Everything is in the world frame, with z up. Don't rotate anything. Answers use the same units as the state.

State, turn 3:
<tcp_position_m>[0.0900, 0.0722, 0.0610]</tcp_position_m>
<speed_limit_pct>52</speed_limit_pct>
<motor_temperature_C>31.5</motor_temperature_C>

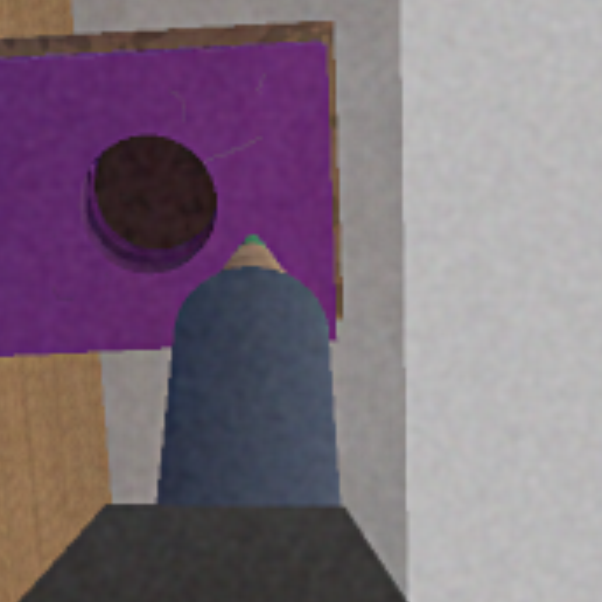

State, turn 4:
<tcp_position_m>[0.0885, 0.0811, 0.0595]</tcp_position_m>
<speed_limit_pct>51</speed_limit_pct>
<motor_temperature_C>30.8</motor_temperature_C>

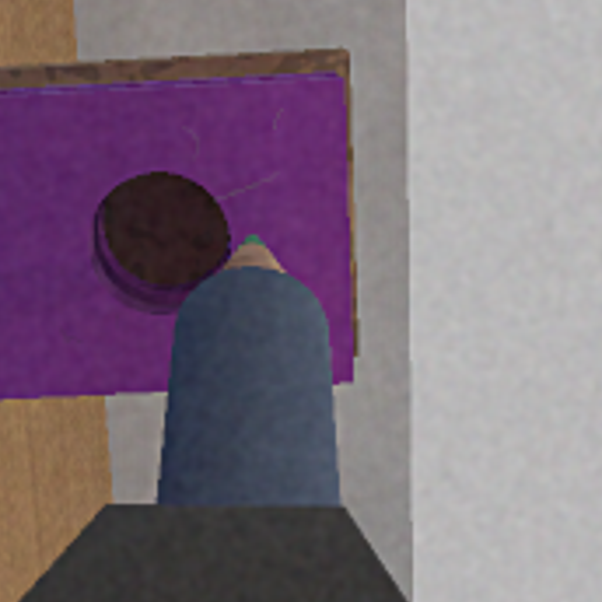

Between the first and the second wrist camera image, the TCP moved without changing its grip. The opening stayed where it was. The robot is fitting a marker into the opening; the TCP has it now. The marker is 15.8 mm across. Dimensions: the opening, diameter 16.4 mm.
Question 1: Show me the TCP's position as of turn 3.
[0.0900, 0.0722, 0.0610]
